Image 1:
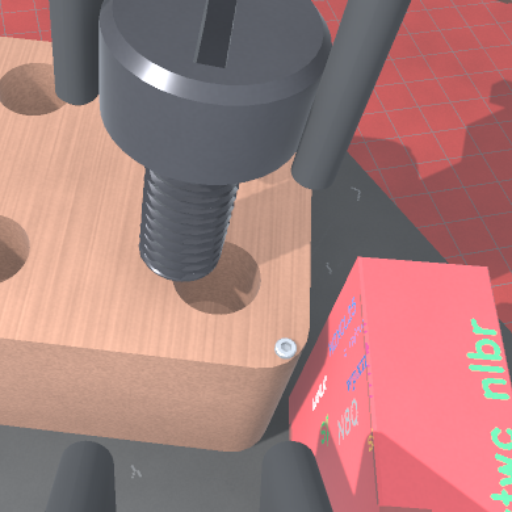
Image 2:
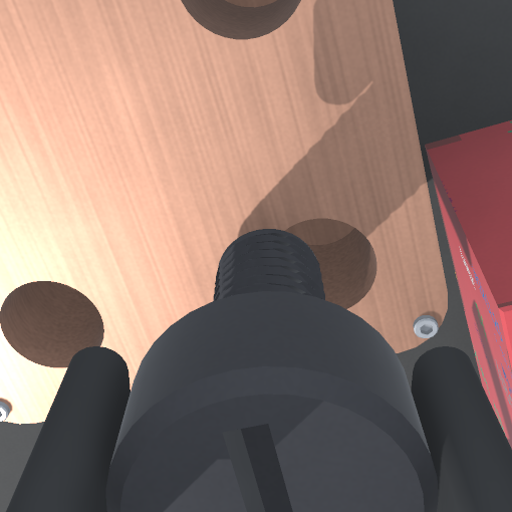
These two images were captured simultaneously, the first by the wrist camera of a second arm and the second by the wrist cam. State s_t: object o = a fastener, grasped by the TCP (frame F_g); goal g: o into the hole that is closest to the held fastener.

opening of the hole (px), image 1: (216, 276)
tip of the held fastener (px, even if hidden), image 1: (179, 250)
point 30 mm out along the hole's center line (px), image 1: (230, 193)
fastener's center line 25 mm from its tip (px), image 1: (192, 174)
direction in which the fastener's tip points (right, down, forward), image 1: [-0.11, 0.52, 0.85]
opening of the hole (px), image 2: (321, 268)
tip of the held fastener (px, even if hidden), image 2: (268, 274)
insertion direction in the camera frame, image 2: [0.04, -0.45, 0.89]
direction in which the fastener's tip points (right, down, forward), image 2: [0.00, -0.39, 0.92]
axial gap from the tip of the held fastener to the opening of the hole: 4 mm
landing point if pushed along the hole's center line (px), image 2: (269, 263)
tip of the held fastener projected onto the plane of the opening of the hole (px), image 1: (179, 260)

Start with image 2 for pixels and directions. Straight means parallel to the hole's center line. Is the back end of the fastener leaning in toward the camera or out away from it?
toward

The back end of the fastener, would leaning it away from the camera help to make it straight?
Yes

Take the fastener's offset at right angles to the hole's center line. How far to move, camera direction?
1 mm away from the camera.

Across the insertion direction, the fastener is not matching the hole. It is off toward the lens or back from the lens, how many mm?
Toward the lens, 1 mm.

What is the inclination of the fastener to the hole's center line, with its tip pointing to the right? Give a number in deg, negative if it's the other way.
-2.3

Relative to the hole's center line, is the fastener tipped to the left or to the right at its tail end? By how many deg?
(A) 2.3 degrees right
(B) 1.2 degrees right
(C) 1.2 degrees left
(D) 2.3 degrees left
A

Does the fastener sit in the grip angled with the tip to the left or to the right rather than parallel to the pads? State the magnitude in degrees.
0.0 degrees

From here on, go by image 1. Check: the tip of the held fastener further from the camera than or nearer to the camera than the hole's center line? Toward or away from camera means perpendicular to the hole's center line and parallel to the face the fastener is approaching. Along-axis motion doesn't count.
further

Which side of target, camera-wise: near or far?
Far.
